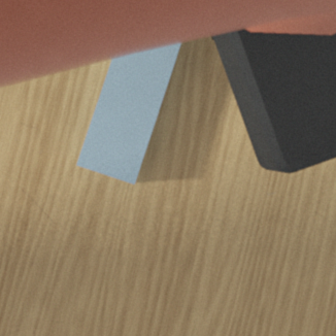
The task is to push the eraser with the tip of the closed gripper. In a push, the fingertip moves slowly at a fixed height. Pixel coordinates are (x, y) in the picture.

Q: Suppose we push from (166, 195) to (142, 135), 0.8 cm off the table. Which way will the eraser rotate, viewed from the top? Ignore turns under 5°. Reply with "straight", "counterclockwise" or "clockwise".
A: clockwise
